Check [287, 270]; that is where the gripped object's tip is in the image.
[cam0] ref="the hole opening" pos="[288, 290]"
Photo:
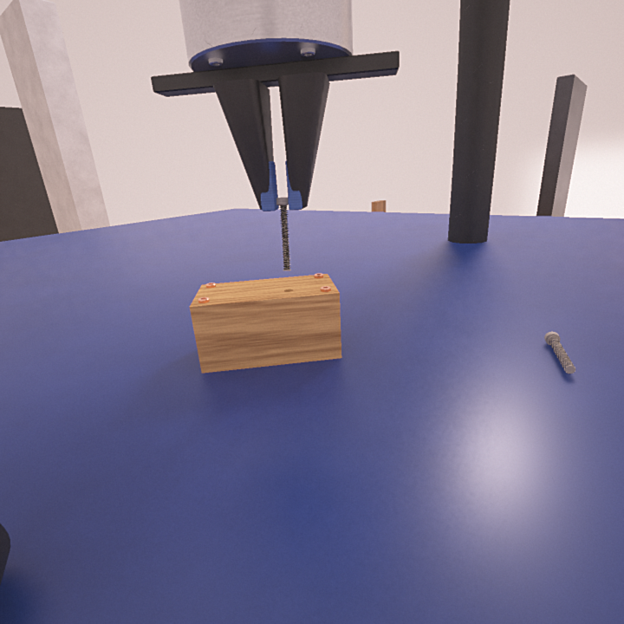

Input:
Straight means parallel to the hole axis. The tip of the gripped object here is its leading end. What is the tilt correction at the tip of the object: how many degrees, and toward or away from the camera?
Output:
10° away from the camera
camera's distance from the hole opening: 17.8 cm
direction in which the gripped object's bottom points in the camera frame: [0.04, 0.98, 0.19]
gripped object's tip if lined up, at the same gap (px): [286, 270]
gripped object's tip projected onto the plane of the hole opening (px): [288, 290]
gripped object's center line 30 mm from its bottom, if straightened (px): [281, 204]
